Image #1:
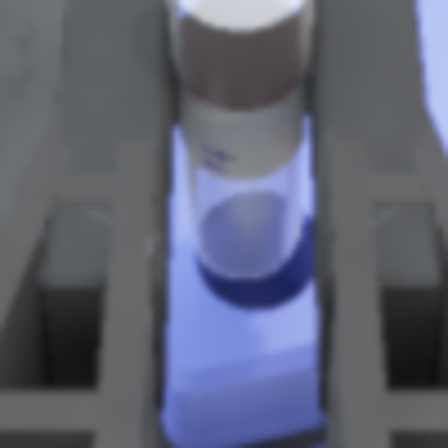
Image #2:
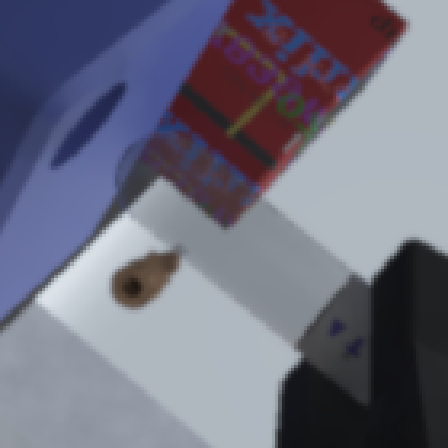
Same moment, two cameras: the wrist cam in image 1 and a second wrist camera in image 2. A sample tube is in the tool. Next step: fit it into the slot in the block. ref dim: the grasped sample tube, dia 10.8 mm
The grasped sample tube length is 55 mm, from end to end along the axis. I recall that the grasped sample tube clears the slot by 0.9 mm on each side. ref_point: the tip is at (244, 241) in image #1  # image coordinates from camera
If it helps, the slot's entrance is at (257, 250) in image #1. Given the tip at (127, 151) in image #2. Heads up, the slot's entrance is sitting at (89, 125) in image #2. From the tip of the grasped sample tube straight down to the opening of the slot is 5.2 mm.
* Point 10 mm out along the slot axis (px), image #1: (257, 216)
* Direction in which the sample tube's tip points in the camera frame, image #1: [0.01, 0.47, 0.88]
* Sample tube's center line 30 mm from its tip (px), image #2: (340, 323)
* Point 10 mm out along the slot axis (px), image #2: (159, 185)
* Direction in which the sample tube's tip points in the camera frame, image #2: [-0.77, -0.63, -0.09]
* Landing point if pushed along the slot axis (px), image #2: (90, 120)
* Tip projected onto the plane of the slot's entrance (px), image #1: (244, 258)

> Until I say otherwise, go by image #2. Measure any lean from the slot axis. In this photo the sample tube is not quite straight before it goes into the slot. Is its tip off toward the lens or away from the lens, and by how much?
Toward the lens, 2°

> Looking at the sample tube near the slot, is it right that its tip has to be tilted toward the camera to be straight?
No

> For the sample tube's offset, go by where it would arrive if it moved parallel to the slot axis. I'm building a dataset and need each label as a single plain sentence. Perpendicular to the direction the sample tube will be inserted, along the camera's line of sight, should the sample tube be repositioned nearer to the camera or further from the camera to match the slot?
It should be repositioned further from the camera.

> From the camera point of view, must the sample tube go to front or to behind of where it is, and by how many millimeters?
To behind, 1.4 mm

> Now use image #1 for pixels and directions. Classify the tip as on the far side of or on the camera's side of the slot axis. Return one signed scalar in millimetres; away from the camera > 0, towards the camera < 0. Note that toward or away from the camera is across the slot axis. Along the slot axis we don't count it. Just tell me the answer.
-0.9

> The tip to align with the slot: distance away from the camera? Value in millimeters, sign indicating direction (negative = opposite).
0.9

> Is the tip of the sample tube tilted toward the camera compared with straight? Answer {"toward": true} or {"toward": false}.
{"toward": true}
